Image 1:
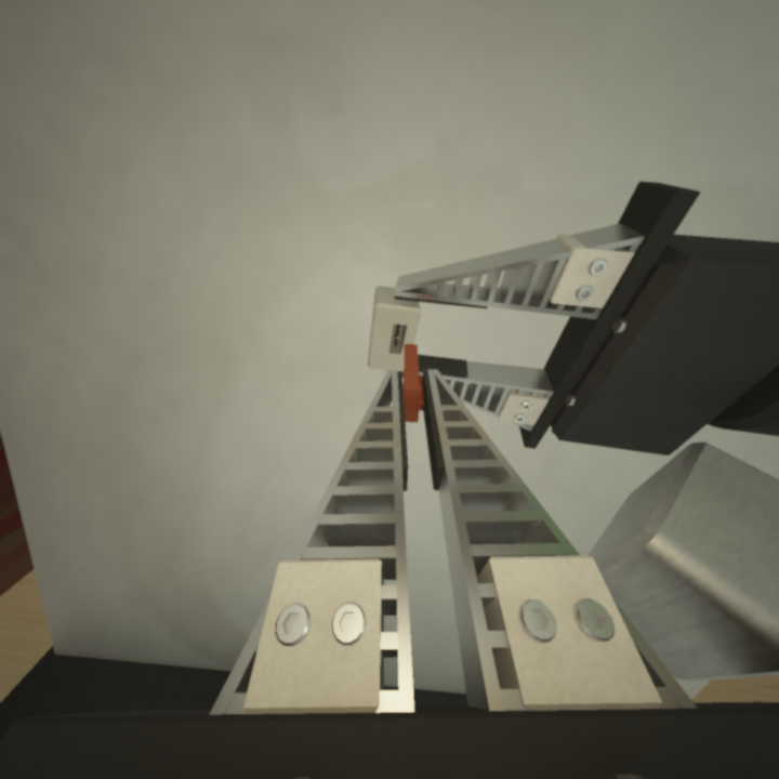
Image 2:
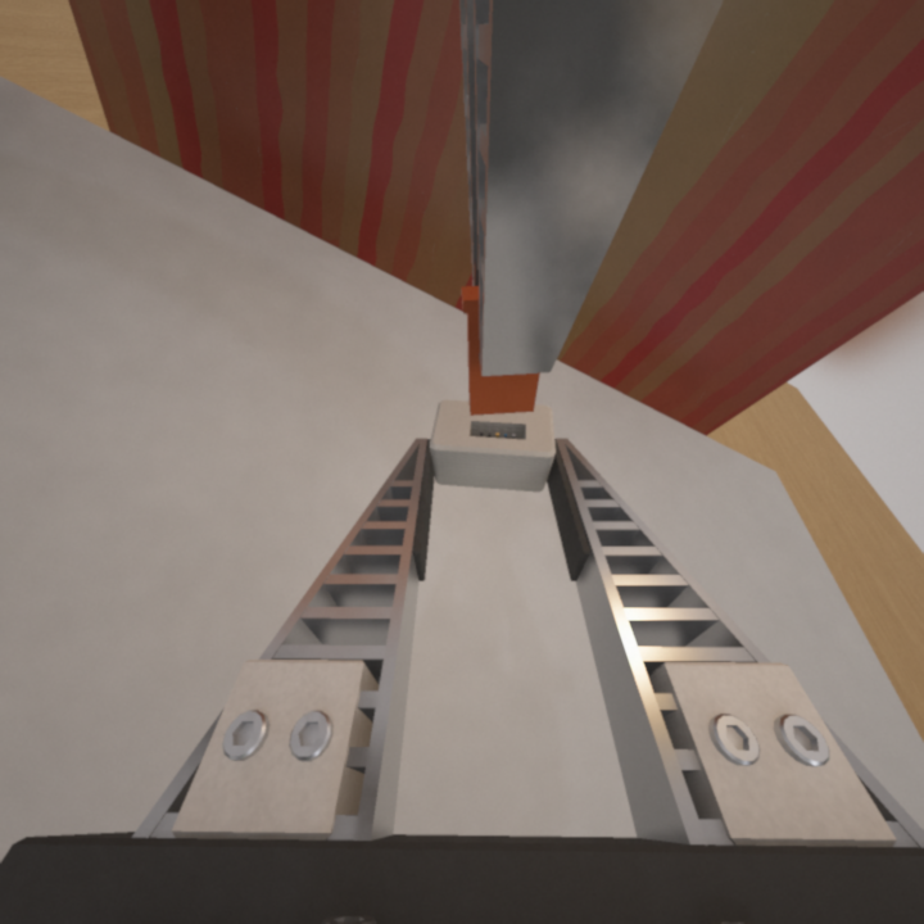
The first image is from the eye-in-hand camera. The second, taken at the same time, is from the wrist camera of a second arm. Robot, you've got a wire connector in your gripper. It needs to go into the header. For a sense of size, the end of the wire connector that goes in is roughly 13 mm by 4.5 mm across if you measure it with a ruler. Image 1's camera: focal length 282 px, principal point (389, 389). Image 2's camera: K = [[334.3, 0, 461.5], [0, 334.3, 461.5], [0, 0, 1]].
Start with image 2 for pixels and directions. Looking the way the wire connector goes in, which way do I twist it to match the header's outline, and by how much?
Clockwise, 9.2°
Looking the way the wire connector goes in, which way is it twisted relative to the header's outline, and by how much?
Counterclockwise, 9.2°
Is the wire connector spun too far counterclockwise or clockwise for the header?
Counterclockwise
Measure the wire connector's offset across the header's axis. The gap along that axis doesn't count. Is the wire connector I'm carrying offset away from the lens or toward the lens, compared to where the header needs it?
It's offset toward the lens.
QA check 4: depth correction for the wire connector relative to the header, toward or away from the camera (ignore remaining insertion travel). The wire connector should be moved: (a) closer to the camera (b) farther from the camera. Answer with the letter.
b
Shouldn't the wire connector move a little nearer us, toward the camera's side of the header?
No
